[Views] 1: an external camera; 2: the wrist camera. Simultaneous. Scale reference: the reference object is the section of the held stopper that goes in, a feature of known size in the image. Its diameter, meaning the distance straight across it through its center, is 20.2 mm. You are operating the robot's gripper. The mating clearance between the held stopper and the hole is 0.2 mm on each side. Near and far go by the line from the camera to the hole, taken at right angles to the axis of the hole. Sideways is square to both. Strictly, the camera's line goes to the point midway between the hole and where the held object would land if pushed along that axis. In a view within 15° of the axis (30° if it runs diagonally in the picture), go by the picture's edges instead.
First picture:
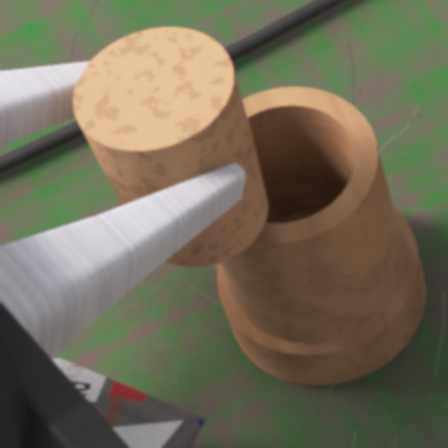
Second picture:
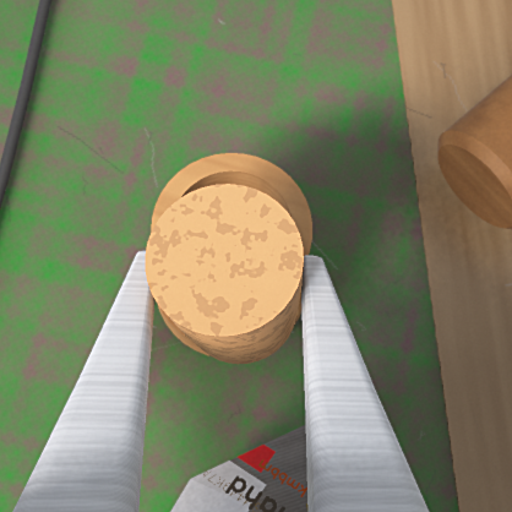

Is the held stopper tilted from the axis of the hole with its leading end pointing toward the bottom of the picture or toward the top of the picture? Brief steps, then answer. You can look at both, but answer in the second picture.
Leading end at (240,308)
20 mm back along its center line: (229,273)
If it were straight, that would be at (242,277)
The difference has a component of 3.6 px toward the top of the picture
At about 6.87 px/mm, that's 3.6 / 6.87 = 0.5 mm
Its rear end leans asin(0.5 / 20) = 1° that way, so its leading end points toward the bottom of the picture
So: down
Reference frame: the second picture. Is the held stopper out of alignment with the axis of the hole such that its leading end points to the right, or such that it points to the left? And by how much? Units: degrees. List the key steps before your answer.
Leading end at (240,308)
20 mm back along its center line: (229,273)
If it were straight, that would be at (242,277)
The difference has a component of 13.7 px to the left
At about 7.09 px/mm, that's 13.7 / 7.09 = 1.9 mm
Its rear end leans asin(1.9 / 20) = 5° that way, so its leading end points to the right
So: 5 deg right
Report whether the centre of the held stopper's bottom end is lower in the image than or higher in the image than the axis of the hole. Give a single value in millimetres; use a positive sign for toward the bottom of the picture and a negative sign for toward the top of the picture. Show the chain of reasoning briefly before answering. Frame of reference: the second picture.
Leading end at (240,308), hole at (232,228)
Gap along the axis ≈ 3.7 mm
Pushed straight in, it lands at (240,313)
Its miss has a component of 85.1 px toward the bottom of the picture
Scale that way ≈ 5.82 px/mm
Offset = 85.1 / 5.82 = 14.6 mm
So: 14.6
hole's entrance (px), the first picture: (284,163)
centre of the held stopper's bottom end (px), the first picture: (204,216)
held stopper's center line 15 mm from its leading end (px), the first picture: (177,148)
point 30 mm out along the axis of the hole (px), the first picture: (243,37)
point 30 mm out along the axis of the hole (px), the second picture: (233,164)
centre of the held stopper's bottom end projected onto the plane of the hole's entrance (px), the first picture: (210,230)
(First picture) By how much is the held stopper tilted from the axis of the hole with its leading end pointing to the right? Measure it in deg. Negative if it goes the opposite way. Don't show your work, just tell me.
1
